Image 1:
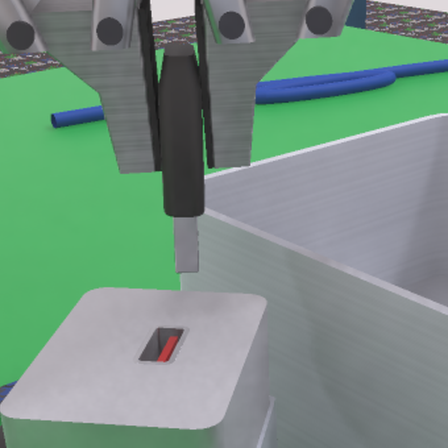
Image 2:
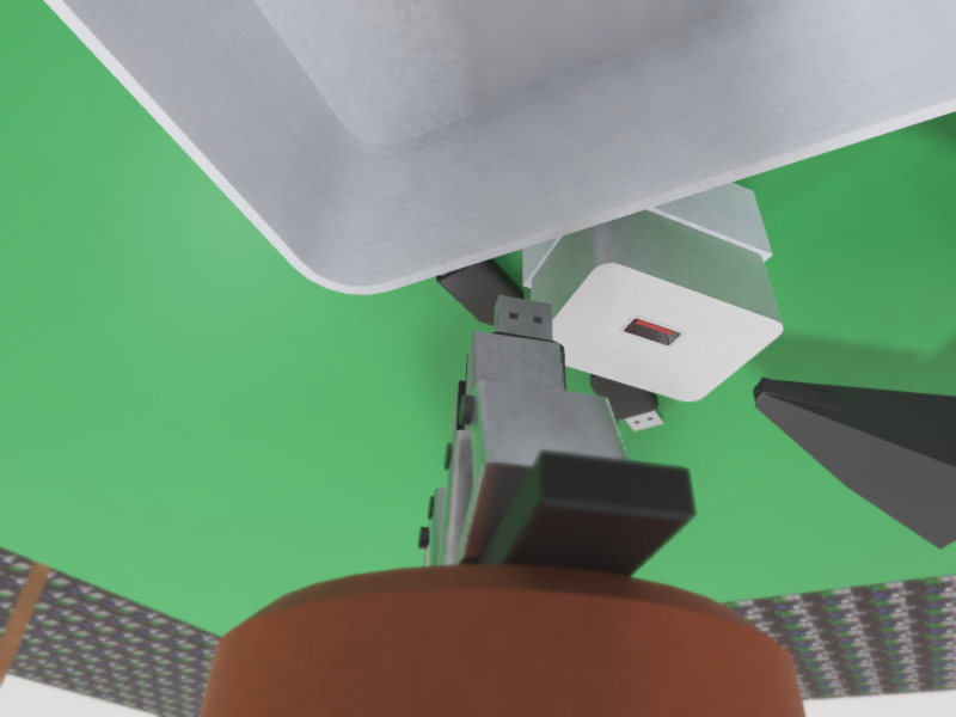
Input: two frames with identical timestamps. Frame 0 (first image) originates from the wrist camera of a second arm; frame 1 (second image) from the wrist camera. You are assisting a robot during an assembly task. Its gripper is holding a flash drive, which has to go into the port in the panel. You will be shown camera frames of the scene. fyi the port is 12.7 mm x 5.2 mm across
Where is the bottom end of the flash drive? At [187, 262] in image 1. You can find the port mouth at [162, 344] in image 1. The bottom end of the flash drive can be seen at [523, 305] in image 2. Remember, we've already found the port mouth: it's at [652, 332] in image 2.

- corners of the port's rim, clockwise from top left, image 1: [156, 327], [185, 329], [167, 362], [137, 360]
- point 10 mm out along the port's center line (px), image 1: [157, 291]
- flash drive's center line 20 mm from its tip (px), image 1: [183, 162]
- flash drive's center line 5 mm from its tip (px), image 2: [523, 322]
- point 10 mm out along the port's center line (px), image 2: [657, 366]
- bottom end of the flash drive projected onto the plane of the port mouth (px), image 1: [188, 271]

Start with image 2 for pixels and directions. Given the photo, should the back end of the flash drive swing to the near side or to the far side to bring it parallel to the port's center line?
far side

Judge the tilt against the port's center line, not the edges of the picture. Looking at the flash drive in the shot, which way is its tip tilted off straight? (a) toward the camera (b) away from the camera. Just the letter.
b

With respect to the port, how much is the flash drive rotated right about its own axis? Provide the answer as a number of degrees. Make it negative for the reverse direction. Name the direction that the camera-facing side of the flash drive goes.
-12

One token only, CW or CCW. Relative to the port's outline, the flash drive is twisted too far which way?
CCW

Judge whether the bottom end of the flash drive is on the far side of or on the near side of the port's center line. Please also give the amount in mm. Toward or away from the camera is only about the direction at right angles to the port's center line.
15.2 mm to the near side

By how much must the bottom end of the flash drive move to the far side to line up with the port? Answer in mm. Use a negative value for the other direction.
15.2
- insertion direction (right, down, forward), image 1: [0.01, 0.86, 0.51]
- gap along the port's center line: 2.1 mm

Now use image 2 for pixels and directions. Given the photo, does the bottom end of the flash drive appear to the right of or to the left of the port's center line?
left

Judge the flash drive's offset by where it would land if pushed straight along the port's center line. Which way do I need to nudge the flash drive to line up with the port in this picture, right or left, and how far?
Right, 28.2 mm

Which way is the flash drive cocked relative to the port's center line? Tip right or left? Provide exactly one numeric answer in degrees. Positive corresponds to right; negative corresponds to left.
0
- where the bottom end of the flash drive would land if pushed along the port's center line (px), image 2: [523, 298]
